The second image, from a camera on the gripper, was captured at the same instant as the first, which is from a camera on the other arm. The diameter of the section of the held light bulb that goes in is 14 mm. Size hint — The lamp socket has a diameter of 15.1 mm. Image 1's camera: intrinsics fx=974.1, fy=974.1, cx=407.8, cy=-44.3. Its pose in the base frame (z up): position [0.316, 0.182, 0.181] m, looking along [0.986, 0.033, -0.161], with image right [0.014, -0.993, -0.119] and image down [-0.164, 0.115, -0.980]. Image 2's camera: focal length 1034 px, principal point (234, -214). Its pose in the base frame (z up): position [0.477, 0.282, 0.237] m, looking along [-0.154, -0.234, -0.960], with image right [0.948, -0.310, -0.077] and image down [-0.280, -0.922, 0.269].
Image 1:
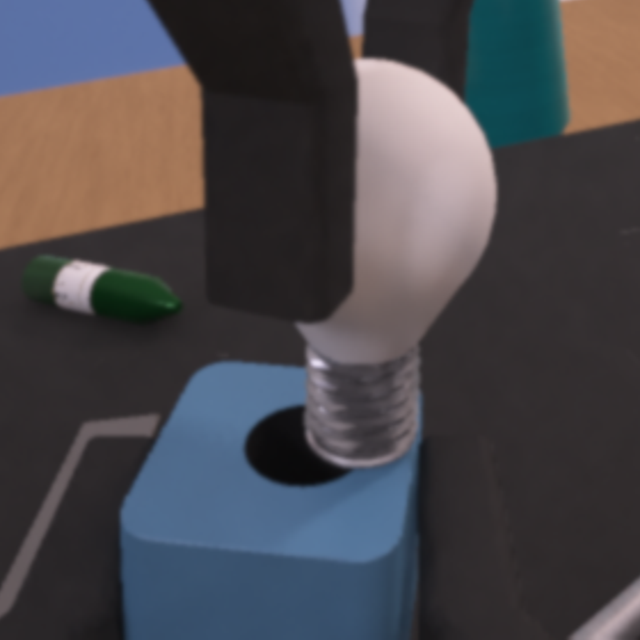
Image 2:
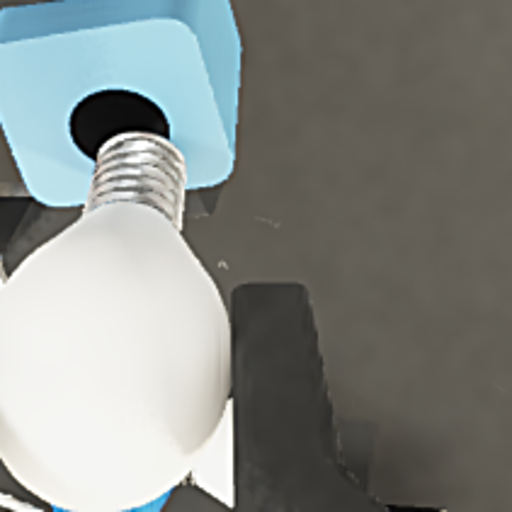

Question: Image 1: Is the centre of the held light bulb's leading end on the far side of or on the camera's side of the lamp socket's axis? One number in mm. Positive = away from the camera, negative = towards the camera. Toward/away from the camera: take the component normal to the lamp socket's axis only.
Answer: +0.6
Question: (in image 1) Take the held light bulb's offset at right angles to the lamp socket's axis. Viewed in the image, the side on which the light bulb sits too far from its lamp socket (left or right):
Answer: Right
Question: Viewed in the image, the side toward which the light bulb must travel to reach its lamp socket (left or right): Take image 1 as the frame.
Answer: Left
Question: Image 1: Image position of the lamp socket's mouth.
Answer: (306, 443)
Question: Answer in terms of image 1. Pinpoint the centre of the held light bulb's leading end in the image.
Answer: (361, 433)
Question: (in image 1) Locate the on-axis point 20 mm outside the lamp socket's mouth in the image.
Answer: (307, 292)
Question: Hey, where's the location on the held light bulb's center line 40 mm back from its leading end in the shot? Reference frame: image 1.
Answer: (366, 123)
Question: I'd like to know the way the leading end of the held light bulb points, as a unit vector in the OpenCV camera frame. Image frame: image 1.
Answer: [-0.02, 0.98, 0.18]
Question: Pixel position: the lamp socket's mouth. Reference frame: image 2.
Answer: (119, 129)
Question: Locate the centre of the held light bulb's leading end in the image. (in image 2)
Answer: (141, 165)
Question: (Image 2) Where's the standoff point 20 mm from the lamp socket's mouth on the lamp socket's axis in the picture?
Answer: (96, 238)
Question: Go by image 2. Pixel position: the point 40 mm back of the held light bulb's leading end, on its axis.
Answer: (95, 425)
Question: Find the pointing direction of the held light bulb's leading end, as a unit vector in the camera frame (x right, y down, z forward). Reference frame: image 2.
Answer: [0.05, -0.40, 0.91]
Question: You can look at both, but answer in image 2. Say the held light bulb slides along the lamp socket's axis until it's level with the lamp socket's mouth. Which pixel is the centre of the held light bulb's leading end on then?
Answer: (142, 161)
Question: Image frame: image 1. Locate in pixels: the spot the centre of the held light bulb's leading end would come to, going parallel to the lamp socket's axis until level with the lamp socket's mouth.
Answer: (361, 438)
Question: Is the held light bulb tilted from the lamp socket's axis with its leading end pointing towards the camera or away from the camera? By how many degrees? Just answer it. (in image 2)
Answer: 0°
